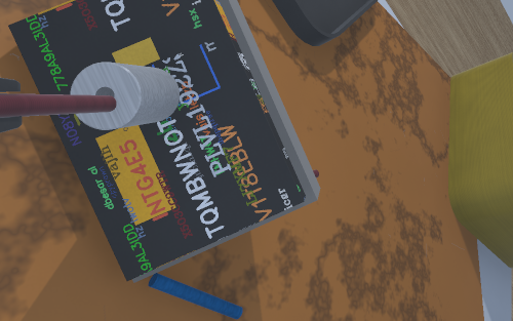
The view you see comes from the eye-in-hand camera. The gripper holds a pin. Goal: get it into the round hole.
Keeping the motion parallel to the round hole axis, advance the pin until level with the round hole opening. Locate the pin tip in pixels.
[108, 103]
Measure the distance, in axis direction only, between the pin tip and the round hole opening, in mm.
0.2
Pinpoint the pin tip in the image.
[108, 103]
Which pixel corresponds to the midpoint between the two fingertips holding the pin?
[11, 104]
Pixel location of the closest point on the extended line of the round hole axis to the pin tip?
[104, 96]
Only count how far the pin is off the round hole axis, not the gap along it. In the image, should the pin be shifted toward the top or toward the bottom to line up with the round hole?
Toward the top
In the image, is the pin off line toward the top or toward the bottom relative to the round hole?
Toward the bottom
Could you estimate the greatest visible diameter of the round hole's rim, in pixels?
19
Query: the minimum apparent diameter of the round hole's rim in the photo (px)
18
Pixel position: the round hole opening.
[105, 96]
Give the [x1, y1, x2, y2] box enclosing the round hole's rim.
[95, 86, 114, 105]
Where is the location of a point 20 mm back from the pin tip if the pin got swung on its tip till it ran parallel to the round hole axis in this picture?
[54, 106]
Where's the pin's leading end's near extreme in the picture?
[116, 103]
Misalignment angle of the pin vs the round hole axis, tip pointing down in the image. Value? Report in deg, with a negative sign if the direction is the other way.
+1
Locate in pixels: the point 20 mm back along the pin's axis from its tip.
[53, 104]
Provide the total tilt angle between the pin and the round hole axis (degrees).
1
